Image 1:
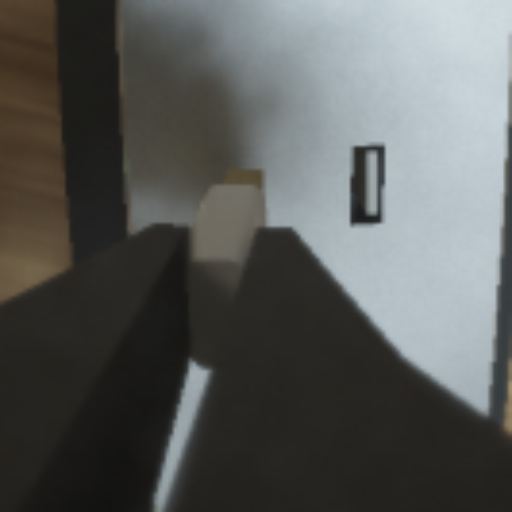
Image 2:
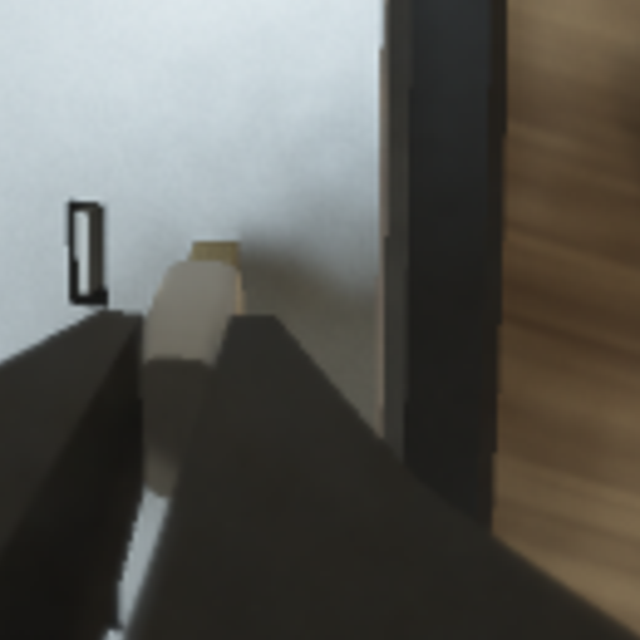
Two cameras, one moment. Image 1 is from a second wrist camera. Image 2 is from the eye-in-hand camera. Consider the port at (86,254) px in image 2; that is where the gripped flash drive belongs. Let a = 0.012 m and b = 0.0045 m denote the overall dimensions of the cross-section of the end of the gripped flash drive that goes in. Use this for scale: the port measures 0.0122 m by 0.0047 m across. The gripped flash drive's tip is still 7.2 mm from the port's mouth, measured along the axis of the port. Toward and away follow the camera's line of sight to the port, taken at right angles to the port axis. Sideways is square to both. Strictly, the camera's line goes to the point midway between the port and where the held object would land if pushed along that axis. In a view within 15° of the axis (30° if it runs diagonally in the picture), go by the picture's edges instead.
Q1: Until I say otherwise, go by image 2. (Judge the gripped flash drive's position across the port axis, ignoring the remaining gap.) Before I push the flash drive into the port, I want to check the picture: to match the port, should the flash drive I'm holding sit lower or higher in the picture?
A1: higher
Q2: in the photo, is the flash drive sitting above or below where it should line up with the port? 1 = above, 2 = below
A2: 2
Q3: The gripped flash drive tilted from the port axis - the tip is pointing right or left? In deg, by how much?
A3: 14 degrees left
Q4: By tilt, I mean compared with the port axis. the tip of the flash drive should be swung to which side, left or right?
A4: right
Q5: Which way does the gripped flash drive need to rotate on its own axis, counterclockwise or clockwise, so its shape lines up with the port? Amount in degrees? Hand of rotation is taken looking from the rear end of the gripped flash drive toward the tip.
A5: 0 degrees
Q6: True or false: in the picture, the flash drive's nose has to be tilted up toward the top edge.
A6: False
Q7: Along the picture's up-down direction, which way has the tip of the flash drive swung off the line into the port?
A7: Upward
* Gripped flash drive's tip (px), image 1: (247, 211)
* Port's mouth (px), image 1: (367, 185)
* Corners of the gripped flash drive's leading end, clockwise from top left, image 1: (228, 167), (263, 168), (265, 253), (231, 252)
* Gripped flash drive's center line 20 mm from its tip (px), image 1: (229, 272)
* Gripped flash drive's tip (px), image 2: (217, 295)
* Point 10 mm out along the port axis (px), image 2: (46, 276)
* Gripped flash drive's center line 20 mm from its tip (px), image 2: (195, 374)
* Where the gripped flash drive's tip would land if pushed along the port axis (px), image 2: (240, 277)
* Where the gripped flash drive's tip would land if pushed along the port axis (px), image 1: (239, 190)
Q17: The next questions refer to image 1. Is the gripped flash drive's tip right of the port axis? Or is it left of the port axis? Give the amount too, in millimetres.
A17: 15.9 mm left
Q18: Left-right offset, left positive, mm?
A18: 15.9 mm
